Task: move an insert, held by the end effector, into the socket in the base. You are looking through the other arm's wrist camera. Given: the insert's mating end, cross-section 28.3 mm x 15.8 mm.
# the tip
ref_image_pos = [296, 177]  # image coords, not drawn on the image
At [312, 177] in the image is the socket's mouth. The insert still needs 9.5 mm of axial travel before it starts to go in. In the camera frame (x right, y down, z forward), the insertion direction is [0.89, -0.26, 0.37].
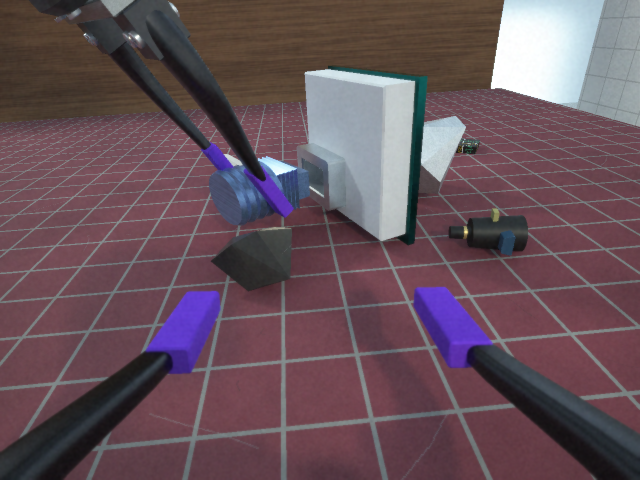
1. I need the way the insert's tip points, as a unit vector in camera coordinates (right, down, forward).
[0.79, -0.33, 0.51]

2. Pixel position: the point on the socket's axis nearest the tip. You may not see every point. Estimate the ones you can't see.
[298, 180]

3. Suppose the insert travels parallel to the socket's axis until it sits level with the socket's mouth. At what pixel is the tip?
[310, 174]

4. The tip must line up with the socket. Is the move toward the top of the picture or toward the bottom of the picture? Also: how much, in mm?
Down, 2.0 mm

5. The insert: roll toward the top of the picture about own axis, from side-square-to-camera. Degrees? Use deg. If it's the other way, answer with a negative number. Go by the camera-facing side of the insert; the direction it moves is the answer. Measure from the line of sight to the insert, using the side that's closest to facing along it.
-23.8

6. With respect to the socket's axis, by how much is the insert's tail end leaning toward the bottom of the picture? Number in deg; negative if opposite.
3.8

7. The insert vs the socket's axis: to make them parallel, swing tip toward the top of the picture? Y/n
No

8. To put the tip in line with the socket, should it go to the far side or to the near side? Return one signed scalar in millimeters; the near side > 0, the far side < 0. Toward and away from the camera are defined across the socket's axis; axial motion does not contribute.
2.7

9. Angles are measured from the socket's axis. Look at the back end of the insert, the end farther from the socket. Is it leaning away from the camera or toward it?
Toward it

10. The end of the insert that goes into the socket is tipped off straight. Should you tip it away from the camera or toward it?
toward
